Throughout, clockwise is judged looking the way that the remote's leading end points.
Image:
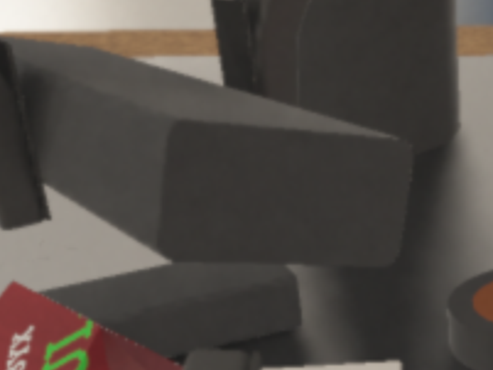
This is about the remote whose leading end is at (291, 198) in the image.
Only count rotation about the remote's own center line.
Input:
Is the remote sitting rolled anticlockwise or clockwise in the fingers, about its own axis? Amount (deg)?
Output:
16 degrees anticlockwise

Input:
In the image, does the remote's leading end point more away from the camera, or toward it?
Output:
toward
